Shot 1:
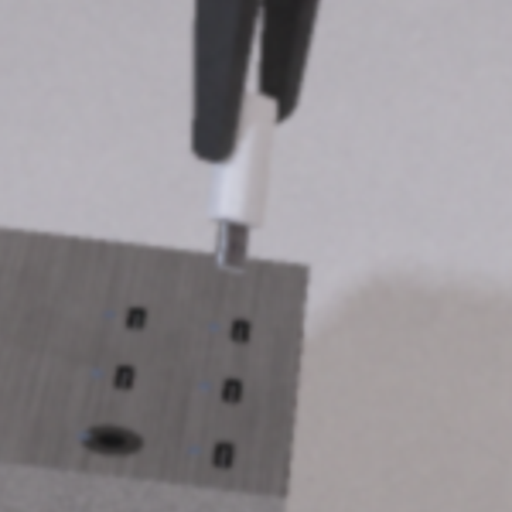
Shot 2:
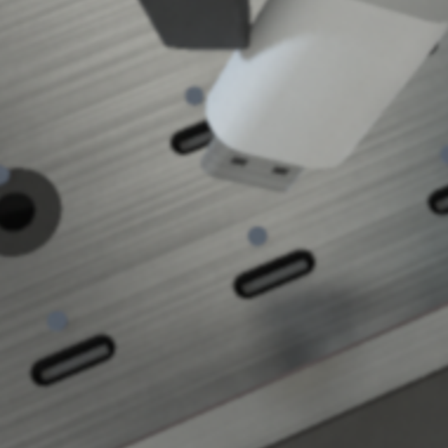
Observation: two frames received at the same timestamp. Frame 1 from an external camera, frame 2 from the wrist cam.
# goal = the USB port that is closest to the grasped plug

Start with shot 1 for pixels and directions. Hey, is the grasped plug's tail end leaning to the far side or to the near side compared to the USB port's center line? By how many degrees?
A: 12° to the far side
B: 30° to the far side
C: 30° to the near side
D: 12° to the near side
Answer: B
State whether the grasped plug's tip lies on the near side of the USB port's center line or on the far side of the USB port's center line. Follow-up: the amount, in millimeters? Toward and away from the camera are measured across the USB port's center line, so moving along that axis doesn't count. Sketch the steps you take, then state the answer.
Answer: Shot 1: leading end at (229, 269), USB port at (232, 390)
Shot 2: leading end at (245, 174), USB port at (274, 273)
Let g be the gap along the axis, d the offset away from shot 1's camera, and s the offset to the right in shot 1
s ≈ -2.5 mm
In shot 1 it looks 18.4 mm out along the axis: 0.89 g + 0.45 d = 18.4
In shot 2 it looks 0.1 mm across the axis (right is positive): 0.99 d + 0.14 s = 0.1
Solving: g = 20.4 mm, d = 0.5 mm
Answer: Far side, 0.5 mm
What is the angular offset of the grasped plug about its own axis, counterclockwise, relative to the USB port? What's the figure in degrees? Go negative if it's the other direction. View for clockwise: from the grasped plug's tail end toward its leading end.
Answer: -24
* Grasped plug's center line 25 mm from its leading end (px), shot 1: (247, 108)
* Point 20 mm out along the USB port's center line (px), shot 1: (245, 274)
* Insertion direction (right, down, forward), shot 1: [-0.09, 0.94, 0.33]
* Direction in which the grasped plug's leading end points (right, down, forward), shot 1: [-0.12, 0.97, -0.19]
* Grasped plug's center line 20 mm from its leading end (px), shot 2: (343, 33)
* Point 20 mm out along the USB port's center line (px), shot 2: (253, 203)
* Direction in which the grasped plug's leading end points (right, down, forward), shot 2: [-0.46, 0.46, 0.76]
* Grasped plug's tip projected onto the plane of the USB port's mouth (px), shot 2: (268, 250)
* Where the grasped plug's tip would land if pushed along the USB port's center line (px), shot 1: (216, 387)
